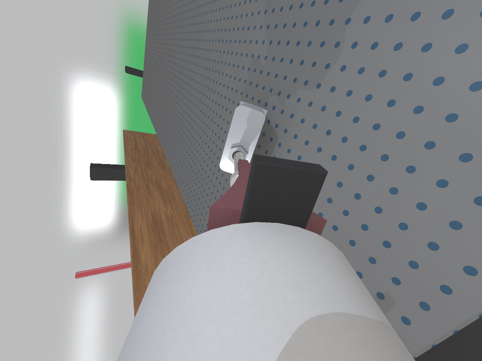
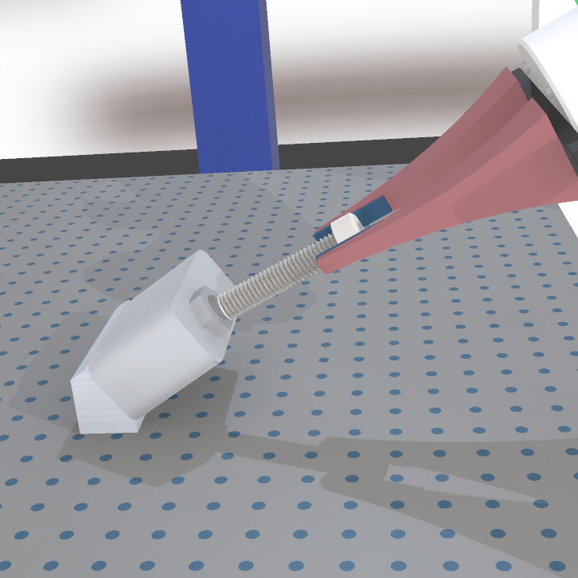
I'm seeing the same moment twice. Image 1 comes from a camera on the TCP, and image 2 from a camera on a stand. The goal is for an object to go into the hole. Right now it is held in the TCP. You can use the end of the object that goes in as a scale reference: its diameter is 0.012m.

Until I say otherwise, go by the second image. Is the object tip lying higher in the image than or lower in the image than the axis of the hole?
lower
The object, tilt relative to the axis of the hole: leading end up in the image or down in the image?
up
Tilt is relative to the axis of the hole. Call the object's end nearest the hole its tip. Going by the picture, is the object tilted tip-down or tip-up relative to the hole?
tip-up
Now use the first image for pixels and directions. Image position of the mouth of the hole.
(237, 156)
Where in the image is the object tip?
(239, 157)
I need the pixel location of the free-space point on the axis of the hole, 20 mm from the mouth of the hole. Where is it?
(235, 162)
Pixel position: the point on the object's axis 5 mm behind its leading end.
(239, 158)
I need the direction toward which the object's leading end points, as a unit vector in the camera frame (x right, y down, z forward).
[-0.04, -0.43, 0.90]
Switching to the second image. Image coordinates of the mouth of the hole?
(217, 307)
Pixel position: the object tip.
(224, 307)
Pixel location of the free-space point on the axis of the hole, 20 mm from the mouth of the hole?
(254, 280)
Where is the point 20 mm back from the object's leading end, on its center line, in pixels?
(265, 285)
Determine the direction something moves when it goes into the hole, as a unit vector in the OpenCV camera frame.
[-0.78, 0.55, 0.29]
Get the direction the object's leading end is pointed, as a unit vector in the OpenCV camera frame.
[-0.85, 0.47, 0.23]
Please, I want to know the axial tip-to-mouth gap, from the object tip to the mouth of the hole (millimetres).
2
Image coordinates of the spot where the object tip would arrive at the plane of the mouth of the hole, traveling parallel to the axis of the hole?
(220, 310)
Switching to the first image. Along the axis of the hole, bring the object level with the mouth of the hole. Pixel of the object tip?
(239, 156)
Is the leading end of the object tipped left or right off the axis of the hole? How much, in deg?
7 degrees left
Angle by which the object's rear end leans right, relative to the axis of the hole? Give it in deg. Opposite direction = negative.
7
